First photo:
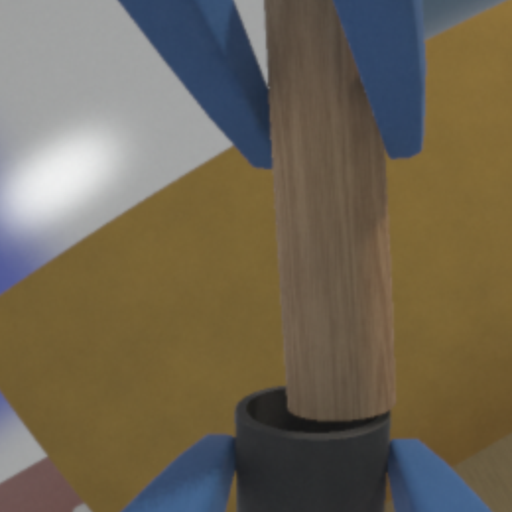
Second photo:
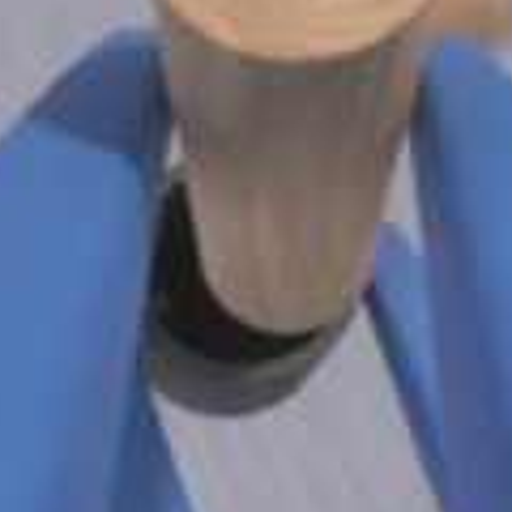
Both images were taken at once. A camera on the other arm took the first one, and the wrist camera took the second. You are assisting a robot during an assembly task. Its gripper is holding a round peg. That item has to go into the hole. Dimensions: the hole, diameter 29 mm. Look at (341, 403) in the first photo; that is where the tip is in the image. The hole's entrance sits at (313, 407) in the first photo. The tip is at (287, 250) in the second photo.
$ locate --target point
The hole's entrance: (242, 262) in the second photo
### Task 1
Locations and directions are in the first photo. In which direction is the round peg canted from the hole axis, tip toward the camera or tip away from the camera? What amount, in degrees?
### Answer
Toward, 3°
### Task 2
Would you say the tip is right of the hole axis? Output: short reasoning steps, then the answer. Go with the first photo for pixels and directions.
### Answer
Tip at (341, 403), hole at (313, 407)
Gap along the axis ≈ 1.2 mm
Pushed straight in, it lands at (341, 409)
Its miss has a component of 28.5 px right
Scale that way ≈ 4.63 px/mm
Offset = 28.5 / 4.63 = 6.2 mm
So: Yes
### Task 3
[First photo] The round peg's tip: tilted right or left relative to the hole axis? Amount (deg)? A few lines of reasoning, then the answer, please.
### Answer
Tip at (341, 403)
50 mm back along its center line: (329, 167)
If it were straight, that would be at (348, 166)
The difference has a component of 19.4 px left
At about 4.91 px/mm, that's 19.4 / 4.91 = 4.0 mm
Its tail end leans asin(4.0 / 50) = 5° that way, so its tip points right
So: Right, 5°
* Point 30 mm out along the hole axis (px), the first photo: (316, 269)
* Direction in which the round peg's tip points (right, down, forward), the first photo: [0.06, 0.99, 0.15]
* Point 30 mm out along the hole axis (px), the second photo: (260, 206)
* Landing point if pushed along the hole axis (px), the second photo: (286, 252)
